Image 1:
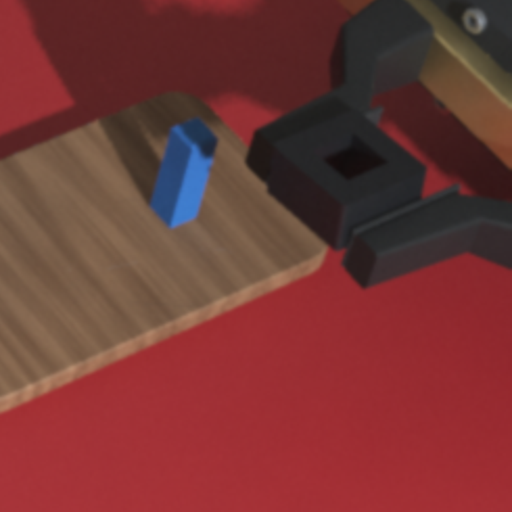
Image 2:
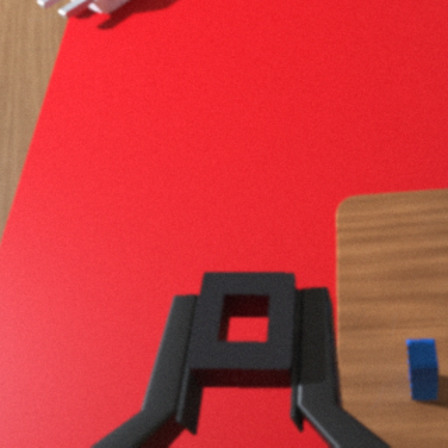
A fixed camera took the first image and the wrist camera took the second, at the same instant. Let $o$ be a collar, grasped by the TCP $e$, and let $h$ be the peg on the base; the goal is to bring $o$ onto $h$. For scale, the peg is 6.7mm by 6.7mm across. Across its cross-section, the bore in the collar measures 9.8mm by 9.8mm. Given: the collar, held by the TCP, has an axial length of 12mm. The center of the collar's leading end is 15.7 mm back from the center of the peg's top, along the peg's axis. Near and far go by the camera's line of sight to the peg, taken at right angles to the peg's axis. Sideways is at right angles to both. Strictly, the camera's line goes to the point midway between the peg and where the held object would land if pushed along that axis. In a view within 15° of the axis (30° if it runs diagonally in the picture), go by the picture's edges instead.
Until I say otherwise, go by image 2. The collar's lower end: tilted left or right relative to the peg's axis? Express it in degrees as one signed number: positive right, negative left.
-8

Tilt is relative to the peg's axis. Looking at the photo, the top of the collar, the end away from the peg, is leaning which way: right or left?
right

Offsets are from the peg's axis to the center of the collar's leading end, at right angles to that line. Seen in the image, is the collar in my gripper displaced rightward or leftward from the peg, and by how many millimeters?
Leftward, 37 mm

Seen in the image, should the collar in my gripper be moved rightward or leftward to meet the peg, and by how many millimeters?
Rightward, 37 mm
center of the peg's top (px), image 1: (195, 130)
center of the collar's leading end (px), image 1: (341, 203)
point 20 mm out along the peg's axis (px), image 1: (215, 60)
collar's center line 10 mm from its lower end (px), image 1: (349, 162)
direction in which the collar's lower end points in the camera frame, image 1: [0.02, 0.79, 0.61]
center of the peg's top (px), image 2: (422, 352)
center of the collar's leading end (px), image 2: (249, 339)
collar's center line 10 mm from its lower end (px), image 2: (245, 320)
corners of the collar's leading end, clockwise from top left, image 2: (211, 295), (297, 296), (293, 389), (196, 388)
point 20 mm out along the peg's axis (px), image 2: (421, 316)
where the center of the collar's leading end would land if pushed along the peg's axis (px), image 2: (265, 365)
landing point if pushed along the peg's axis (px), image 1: (323, 258)
